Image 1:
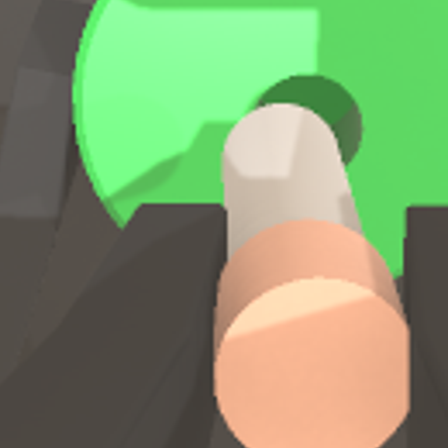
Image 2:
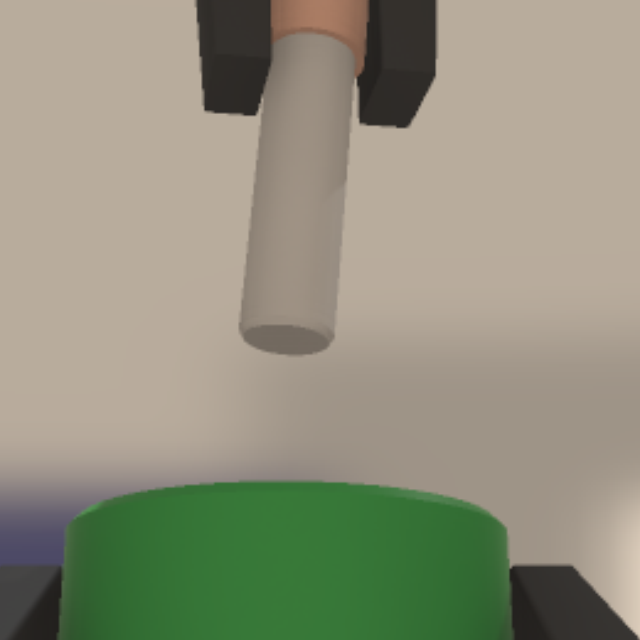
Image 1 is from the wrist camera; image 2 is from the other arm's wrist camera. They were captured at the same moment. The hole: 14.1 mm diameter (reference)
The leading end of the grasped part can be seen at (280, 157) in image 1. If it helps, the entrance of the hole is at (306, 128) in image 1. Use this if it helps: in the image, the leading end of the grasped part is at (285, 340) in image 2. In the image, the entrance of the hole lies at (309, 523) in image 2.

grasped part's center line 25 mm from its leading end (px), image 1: (293, 233)
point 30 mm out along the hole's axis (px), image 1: (303, 202)
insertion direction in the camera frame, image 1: [-0.04, -0.15, 0.99]
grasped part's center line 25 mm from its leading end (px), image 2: (301, 172)
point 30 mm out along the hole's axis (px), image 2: (310, 296)
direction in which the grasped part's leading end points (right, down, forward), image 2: [-0.08, 0.94, -0.33]
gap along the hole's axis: 24.9 mm
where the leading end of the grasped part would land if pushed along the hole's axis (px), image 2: (284, 528)
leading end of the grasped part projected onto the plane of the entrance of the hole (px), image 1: (285, 101)
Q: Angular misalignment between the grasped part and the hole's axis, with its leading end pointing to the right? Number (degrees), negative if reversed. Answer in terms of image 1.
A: -4
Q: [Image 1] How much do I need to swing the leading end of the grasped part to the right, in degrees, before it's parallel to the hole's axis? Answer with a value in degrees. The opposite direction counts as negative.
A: 4
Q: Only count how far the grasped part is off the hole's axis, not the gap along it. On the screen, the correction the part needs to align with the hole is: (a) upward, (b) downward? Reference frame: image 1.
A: (b) downward
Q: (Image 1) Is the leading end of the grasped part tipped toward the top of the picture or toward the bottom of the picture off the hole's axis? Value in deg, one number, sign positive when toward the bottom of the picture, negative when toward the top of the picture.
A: 0
